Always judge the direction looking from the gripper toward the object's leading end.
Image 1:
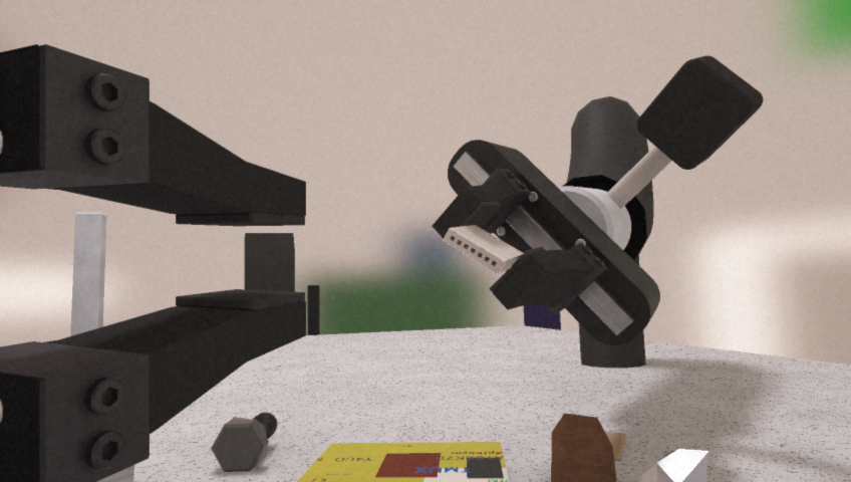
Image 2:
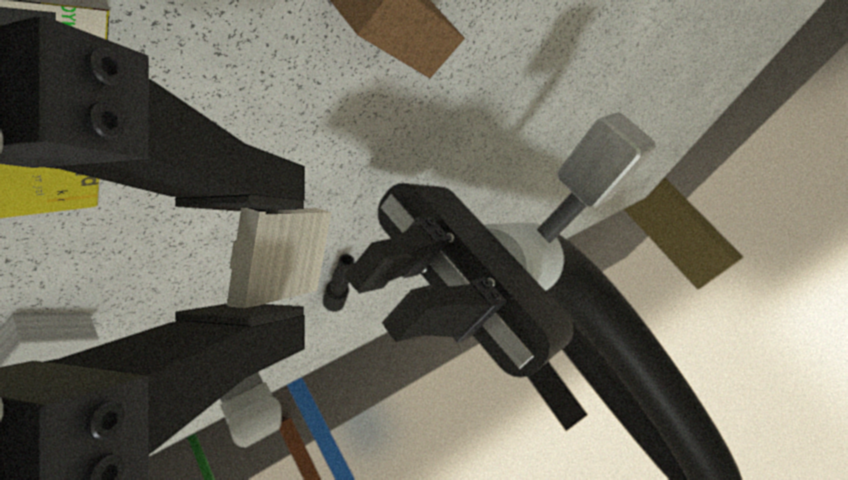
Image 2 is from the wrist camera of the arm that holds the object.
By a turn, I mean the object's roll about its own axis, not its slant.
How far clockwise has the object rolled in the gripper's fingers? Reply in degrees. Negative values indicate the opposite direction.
16
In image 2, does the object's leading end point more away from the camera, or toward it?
Away
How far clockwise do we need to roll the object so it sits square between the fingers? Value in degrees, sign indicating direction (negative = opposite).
-16
